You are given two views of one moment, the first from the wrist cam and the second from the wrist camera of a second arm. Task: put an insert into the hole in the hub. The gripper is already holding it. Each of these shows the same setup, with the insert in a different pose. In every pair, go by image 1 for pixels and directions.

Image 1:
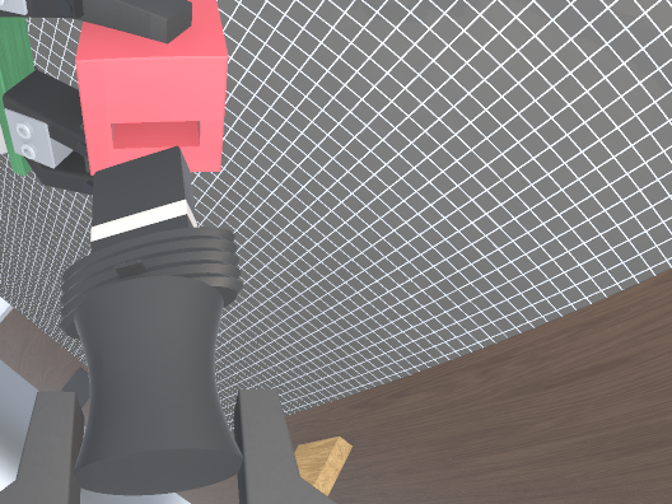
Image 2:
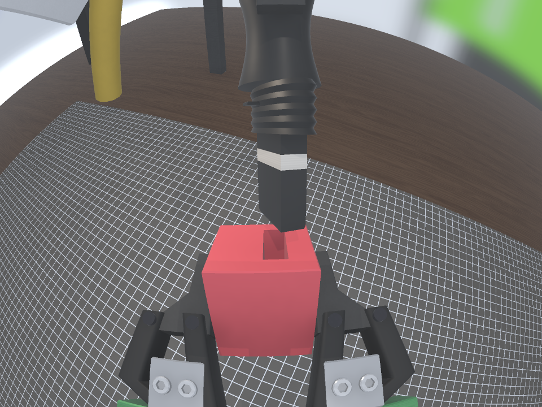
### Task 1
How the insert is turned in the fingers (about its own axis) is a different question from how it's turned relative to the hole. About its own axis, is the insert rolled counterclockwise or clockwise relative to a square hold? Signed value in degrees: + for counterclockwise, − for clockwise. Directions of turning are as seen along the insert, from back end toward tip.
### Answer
18.7

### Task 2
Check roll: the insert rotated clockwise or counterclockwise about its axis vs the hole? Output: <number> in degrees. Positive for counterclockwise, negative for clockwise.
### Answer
18.7
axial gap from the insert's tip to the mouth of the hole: 10.0 mm

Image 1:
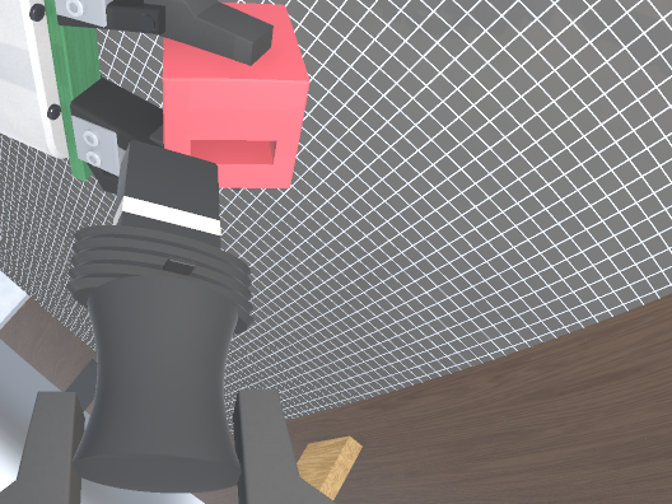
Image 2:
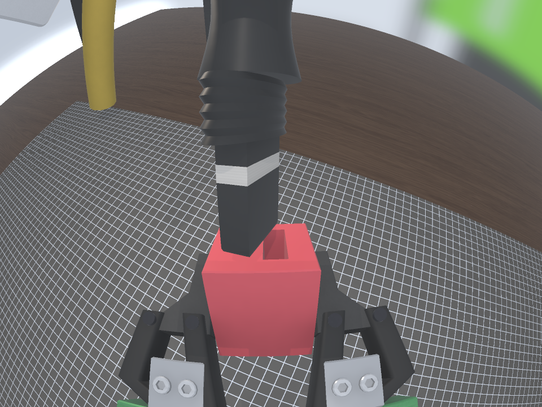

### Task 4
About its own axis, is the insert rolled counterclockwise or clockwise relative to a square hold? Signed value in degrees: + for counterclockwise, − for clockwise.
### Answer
-20.6

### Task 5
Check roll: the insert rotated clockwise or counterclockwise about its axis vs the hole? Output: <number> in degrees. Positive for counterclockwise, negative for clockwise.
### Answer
-20.6
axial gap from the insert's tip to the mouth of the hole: 10.3 mm

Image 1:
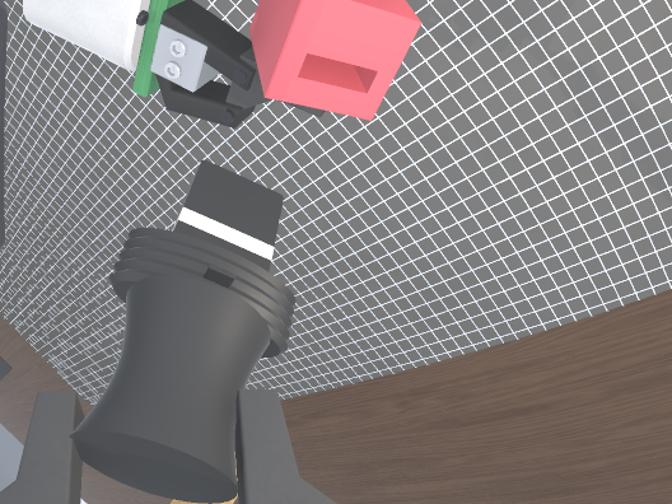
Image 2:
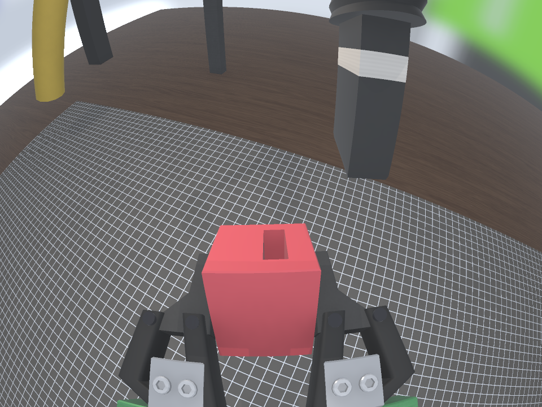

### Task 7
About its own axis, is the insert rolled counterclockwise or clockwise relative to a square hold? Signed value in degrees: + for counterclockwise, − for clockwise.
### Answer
-18.7

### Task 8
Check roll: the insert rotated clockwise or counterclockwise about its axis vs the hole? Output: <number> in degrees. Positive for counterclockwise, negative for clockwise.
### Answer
-6.5
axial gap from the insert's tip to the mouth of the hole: 32.7 mm
